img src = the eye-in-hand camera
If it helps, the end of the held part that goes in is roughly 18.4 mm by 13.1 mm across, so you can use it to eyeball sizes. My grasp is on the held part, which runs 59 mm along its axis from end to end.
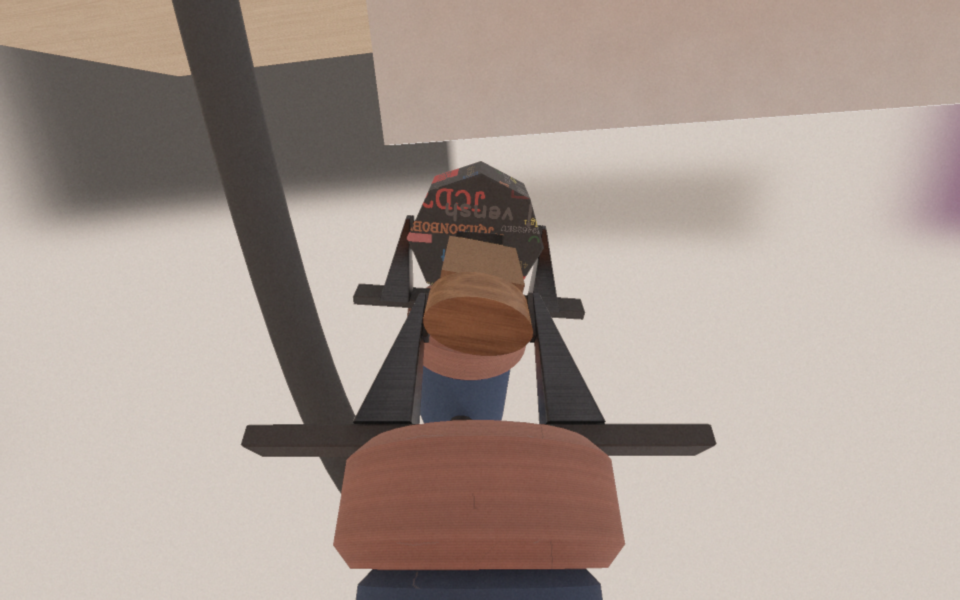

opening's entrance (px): (478, 249)
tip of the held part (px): (478, 254)
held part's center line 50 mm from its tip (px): (478, 312)
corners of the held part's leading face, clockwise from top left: (461, 237), (501, 245), (495, 271), (456, 264)
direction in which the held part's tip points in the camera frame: [0.00, -0.46, 0.89]
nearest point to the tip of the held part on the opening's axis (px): (478, 258)
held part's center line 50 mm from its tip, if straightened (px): (478, 312)
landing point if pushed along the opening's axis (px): (478, 245)
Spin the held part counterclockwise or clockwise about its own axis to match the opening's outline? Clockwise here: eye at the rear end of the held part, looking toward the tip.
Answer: counterclockwise
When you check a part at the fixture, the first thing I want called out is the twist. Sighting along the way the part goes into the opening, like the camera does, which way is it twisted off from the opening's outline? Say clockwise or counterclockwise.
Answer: clockwise
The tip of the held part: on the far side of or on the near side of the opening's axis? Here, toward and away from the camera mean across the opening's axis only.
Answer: near side
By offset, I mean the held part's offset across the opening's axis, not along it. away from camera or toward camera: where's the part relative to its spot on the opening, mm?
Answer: toward camera, 2 mm
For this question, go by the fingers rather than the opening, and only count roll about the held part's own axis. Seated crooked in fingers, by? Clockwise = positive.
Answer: +11°
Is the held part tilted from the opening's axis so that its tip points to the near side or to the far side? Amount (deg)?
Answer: 0 degrees
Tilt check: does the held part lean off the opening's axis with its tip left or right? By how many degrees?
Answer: 0 degrees
